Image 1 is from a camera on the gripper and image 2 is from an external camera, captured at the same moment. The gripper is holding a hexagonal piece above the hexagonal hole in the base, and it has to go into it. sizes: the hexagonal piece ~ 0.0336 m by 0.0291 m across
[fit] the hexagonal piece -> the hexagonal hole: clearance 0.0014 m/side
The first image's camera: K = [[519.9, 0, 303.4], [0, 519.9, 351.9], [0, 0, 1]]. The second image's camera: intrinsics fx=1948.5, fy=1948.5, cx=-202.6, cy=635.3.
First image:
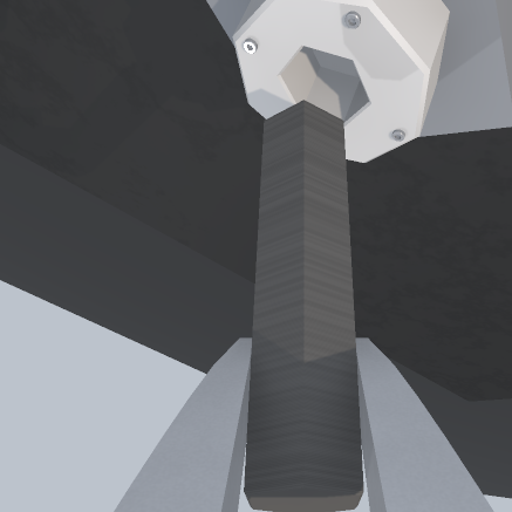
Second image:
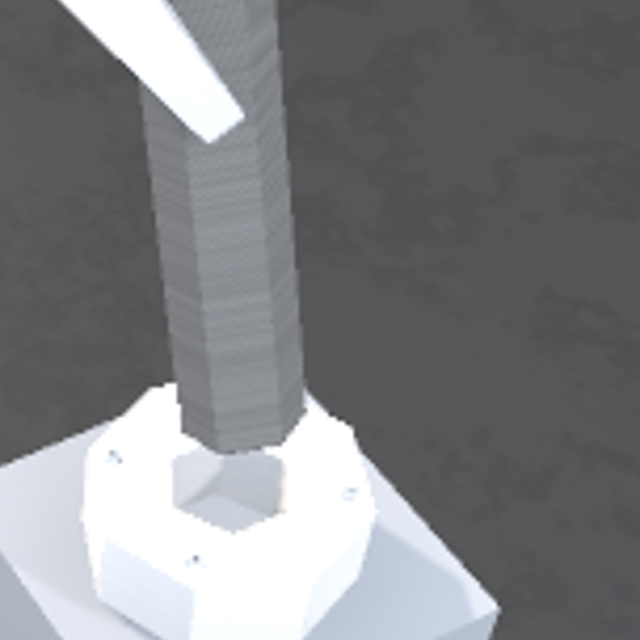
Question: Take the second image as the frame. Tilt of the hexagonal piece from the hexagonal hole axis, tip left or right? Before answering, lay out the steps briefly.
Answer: Tip at (244, 426)
50 mm back along its center line: (227, 259)
If it were straight, that would be at (267, 292)
The difference has a component of 46.0 px left
At about 4.01 px/mm, that's 46.0 / 4.01 = 11.5 mm
Its tail end leans asin(11.5 / 50) = 13° that way, so its tip points right
So: right
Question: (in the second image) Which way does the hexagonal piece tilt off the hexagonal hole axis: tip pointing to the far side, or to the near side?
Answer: near side
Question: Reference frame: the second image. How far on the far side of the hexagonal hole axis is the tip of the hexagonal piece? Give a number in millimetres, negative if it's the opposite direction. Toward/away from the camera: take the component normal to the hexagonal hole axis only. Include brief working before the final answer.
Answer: The second image: tip at (244, 426), hexagonal hole at (230, 481)
The first image: tip at (303, 138), hexagonal hole at (323, 89)
Let g be the gap along the axis, d the offset away from the second image's camera, and s the offset to the right in the second image
s ≈ 1.1 mm
In the second image it looks 15.4 mm out along the axis: 0.65 g + 0.76 d = 15.4
In the first image it looks 0.0 mm across the axis (right is positive): 1.0 d + 0.05 s = 0.0
Solving: g = 23.8 mm, d = -0.1 mm
So: -0.1
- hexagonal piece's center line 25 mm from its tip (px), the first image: (303, 185)
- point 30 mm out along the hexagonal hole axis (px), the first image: (299, 149)
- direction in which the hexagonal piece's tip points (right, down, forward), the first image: [0.00, -0.88, 0.48]
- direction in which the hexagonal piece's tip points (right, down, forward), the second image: [0.21, 0.80, 0.56]
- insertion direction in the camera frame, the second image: [0.07, 0.58, 0.81]
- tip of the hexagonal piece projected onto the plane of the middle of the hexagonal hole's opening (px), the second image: (234, 482)
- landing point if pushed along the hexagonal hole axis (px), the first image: (323, 91)
